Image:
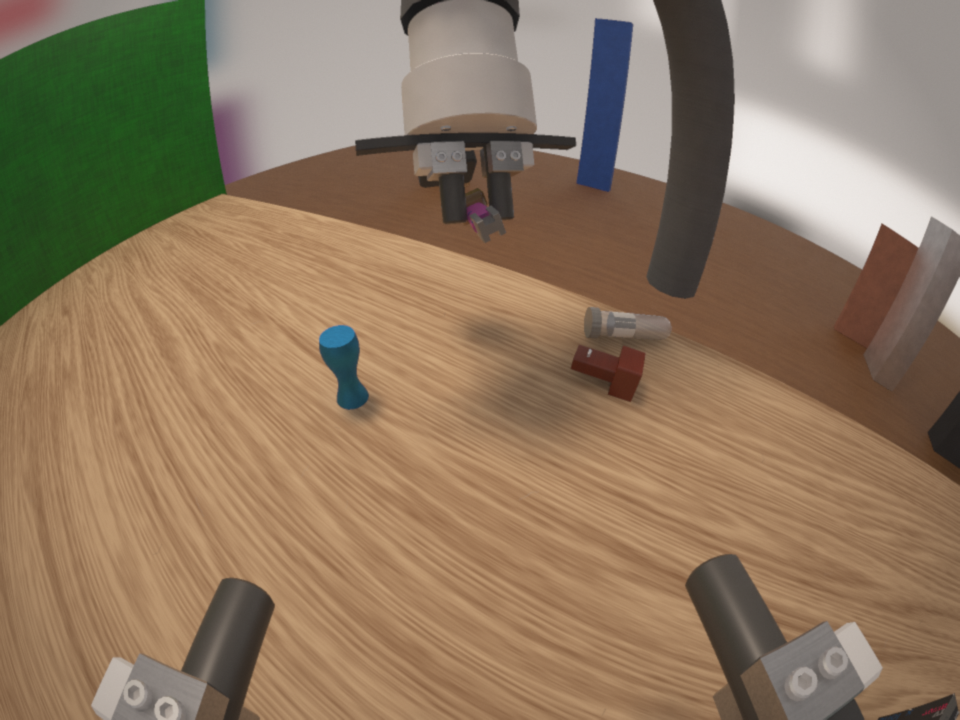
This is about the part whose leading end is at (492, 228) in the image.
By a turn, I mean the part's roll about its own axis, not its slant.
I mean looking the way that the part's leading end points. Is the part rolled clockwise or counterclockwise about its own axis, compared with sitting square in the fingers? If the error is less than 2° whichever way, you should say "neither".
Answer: Clockwise
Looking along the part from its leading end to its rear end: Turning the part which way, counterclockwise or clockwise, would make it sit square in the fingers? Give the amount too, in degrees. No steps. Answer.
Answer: 22.6° clockwise
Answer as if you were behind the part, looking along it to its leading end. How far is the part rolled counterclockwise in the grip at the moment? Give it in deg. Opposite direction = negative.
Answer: -22.6
